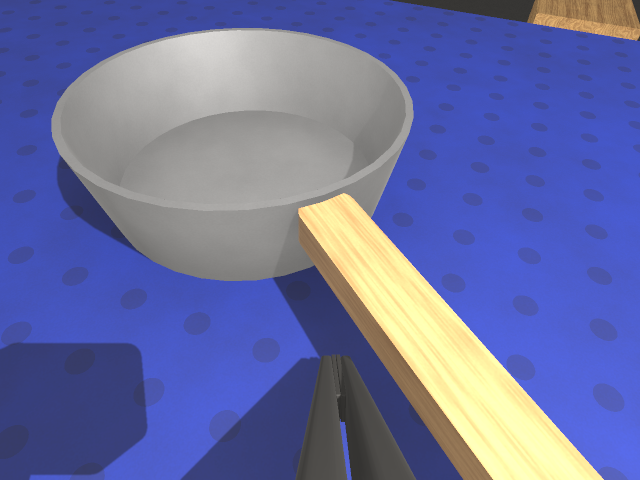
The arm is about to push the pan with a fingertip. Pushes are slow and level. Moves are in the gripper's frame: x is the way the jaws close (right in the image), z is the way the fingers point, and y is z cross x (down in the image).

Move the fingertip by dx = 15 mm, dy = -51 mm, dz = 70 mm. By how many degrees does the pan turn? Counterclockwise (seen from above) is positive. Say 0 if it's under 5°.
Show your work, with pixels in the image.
The push goes from [335, 365] to [359, 200].
In the image, it goes mostly up.
The center of mass is at [252, 161]. Projected to the push's height, it's at [253, 167].
The push's line passes right of the center of mass.
Pushing up, right of the center of mass, turns it counterclockwise.
Answer: 27

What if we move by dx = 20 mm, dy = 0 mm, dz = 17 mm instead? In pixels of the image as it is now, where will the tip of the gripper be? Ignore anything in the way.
[383, 345]
